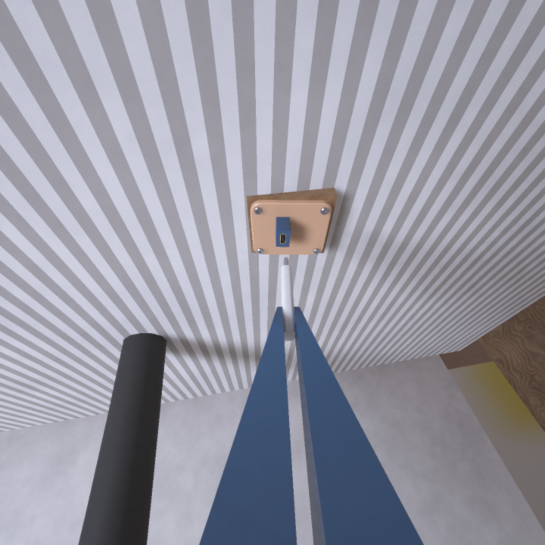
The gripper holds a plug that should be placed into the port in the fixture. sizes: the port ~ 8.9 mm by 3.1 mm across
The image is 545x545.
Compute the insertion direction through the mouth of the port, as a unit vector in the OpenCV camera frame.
[0.00, -0.78, 0.63]
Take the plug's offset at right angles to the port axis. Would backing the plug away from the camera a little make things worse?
No
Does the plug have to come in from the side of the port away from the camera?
No
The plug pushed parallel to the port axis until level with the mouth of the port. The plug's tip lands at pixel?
[284, 230]
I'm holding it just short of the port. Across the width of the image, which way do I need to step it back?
To the left.
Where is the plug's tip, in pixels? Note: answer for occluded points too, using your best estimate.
[285, 261]
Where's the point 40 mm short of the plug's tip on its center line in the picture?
[288, 322]
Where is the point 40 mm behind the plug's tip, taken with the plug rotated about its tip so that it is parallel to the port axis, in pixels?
[288, 322]
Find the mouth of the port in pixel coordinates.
[282, 238]
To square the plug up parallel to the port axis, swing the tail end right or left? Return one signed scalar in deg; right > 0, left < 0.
0
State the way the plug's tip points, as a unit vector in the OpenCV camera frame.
[0.00, -0.78, 0.63]
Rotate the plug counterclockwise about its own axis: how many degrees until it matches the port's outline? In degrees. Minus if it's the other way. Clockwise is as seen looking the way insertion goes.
0
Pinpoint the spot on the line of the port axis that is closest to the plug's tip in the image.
[284, 269]
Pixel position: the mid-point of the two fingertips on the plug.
[287, 312]
